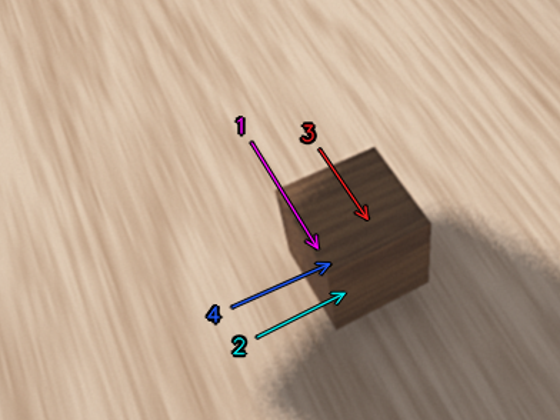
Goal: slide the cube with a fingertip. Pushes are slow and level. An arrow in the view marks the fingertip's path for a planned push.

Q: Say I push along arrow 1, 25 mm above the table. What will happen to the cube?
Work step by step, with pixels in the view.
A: The push goes from (251, 142) to (317, 248).
In the view, it goes mostly down.
The center of mass is at (355, 238). Projected to the push's height, it's at (354, 232).
The push's line passes left of the center of mass.
Pushing down, left of the center of mass, turns it counterclockwise.
Answer: It slides, and turns counterclockwise by about 40° (seen from above).
